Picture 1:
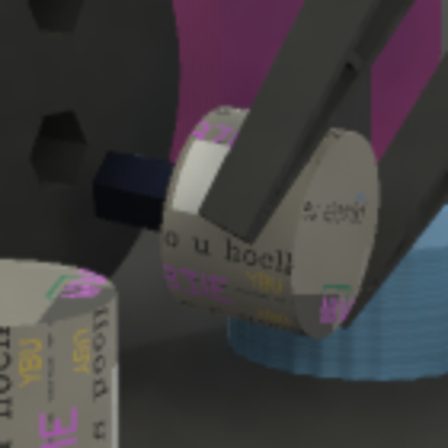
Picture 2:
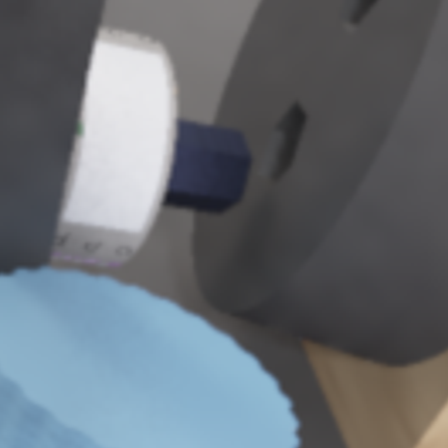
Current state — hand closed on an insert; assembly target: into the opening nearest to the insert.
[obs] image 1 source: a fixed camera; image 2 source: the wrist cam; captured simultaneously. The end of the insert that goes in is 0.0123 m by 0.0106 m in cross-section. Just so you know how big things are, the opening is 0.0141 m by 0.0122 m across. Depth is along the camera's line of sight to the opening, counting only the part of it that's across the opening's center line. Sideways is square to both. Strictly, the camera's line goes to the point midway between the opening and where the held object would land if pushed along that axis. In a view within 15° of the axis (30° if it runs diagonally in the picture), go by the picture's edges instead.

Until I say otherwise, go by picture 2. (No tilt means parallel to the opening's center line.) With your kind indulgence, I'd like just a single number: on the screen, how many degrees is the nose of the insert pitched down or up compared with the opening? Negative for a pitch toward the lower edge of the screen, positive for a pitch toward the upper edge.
+8°

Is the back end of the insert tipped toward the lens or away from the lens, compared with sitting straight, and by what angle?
Toward the lens, 9°

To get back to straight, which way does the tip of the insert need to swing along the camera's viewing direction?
Toward the camera

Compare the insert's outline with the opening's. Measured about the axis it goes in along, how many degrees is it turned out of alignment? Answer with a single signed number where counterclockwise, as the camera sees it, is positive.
-14 degrees

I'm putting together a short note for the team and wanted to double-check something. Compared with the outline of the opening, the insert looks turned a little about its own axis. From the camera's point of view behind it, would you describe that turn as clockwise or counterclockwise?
Clockwise

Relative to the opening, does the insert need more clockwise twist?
No.

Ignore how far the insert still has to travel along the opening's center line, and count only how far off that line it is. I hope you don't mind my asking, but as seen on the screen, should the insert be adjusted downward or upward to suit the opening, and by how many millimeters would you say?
Upward, 6 mm

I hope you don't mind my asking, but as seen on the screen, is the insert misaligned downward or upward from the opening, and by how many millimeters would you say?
Downward, 6 mm
